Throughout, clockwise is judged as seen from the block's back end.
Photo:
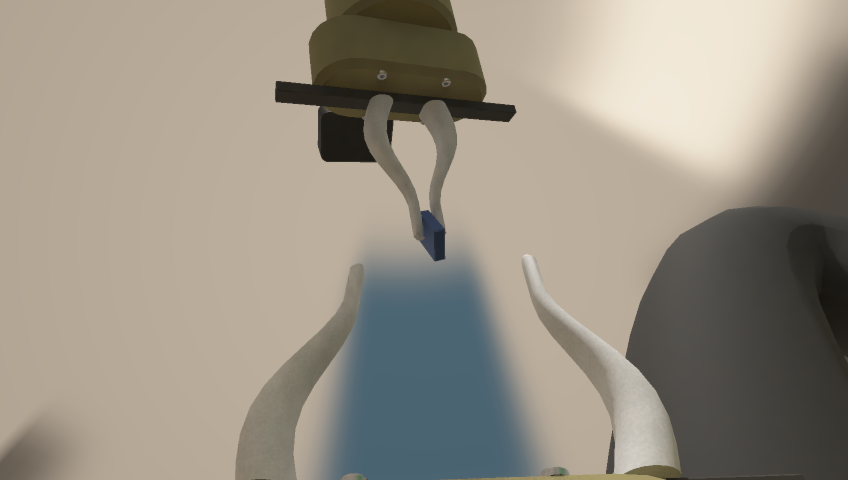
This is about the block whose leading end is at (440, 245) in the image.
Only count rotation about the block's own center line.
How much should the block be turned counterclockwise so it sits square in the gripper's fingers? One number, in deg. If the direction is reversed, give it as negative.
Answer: 11
